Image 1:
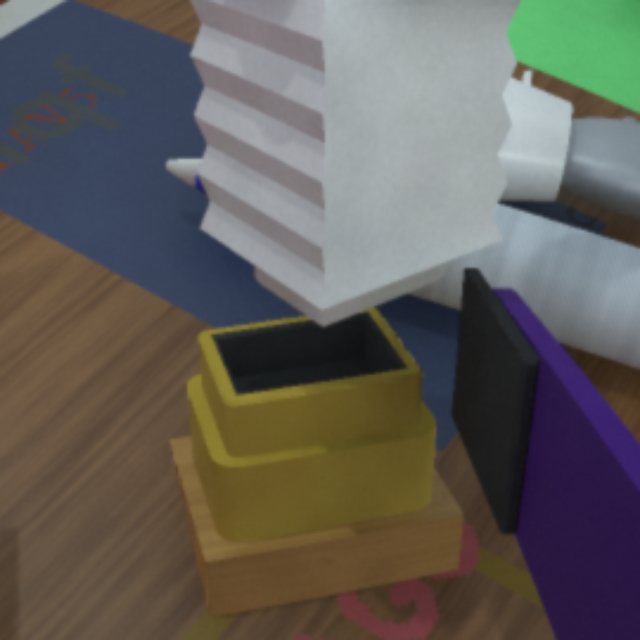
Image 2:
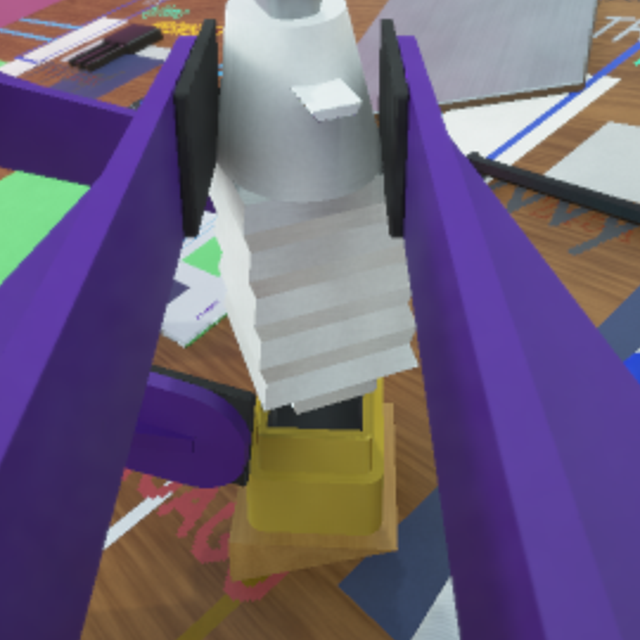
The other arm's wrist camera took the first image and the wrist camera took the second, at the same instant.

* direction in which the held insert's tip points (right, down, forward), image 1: [0.04, 0.83, 0.55]
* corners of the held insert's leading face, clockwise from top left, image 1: [259, 283], [372, 242], [438, 280], [322, 326]
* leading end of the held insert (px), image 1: [349, 281]
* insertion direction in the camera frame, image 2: [0.00, 0.92, 0.39]
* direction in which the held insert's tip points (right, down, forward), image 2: [0.07, 0.92, 0.39]
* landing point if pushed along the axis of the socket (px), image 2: [318, 407]
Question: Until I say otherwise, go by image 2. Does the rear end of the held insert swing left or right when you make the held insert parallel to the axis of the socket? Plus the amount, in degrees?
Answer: right, 4 degrees
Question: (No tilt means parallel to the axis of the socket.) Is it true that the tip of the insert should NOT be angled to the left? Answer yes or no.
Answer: no
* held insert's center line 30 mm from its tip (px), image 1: [353, 47]
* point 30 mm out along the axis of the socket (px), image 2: [317, 236]
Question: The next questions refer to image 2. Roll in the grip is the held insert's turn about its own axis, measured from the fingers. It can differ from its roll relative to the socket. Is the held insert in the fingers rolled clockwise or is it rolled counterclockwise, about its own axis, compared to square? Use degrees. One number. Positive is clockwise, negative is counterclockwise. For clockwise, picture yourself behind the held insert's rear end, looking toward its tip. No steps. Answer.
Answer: -19
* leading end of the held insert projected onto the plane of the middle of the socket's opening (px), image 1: [349, 343]
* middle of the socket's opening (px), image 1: [306, 350]
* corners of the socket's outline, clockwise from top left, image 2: [282, 343], [360, 346], [359, 428], [270, 424]
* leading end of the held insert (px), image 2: [317, 366]
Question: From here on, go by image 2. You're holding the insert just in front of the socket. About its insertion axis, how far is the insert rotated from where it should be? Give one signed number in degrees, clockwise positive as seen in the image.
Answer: -21°
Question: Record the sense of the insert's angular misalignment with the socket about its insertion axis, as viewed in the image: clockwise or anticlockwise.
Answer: anticlockwise
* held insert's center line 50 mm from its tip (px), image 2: [292, 86]
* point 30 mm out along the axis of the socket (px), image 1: [300, 121]
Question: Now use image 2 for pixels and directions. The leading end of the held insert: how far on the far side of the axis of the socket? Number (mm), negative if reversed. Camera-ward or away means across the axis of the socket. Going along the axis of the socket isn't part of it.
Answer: -5.8
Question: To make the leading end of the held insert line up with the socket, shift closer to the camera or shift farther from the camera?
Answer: farther
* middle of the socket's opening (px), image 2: [318, 383]
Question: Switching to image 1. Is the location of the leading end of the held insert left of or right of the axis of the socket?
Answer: right
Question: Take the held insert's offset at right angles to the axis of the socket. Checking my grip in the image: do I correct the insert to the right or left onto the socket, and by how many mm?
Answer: Left, 5.4 mm
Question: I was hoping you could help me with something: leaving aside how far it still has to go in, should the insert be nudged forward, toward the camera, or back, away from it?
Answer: forward
